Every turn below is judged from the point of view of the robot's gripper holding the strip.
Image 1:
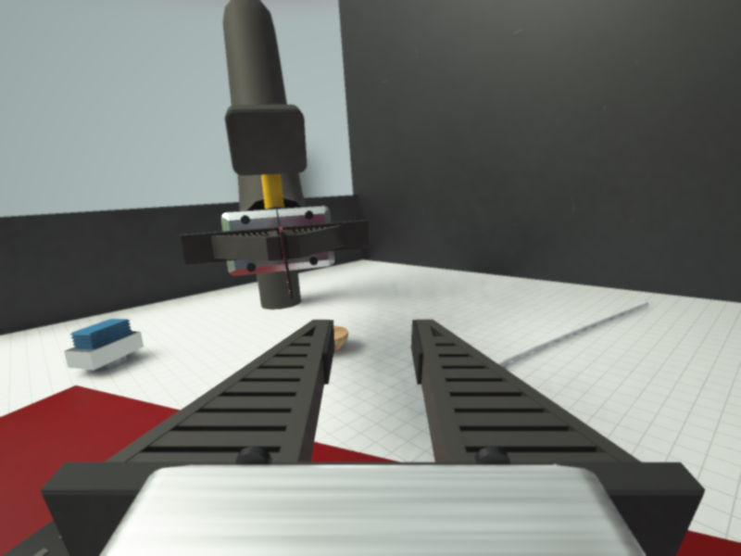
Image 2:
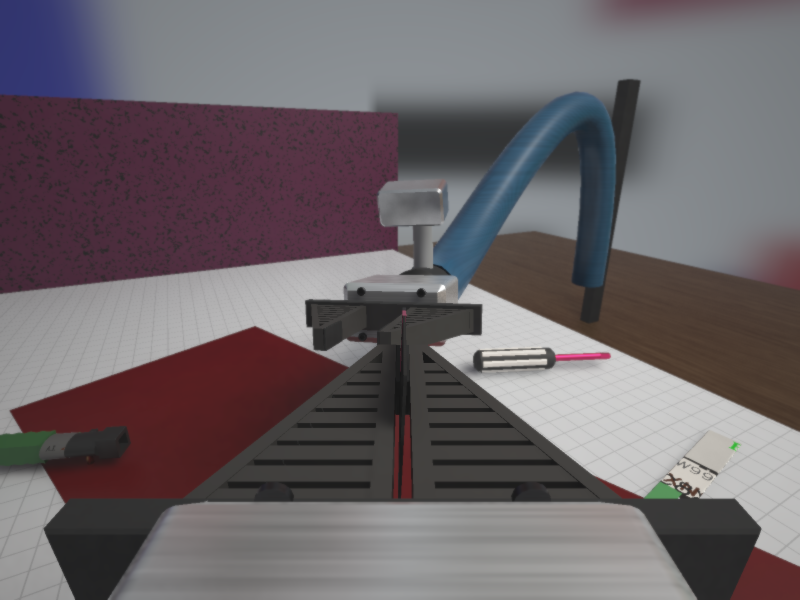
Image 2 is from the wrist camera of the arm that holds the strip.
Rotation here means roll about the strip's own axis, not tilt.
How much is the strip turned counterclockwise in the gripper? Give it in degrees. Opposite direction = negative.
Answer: -3
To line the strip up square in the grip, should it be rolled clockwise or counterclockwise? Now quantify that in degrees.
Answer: counterclockwise, 3 deg
